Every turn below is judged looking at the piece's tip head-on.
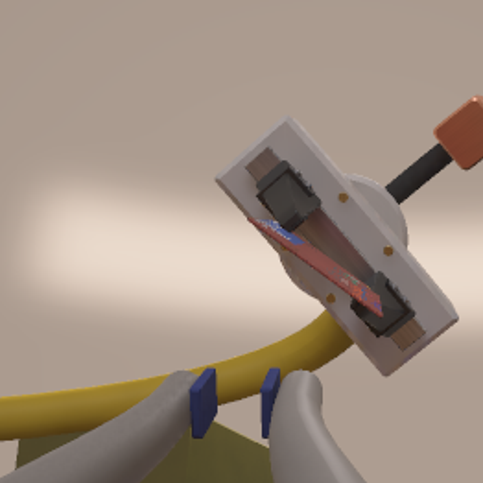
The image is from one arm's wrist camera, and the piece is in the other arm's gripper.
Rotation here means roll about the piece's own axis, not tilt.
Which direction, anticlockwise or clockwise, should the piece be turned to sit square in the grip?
Clockwise
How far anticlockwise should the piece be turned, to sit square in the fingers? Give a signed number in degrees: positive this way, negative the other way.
-13.4
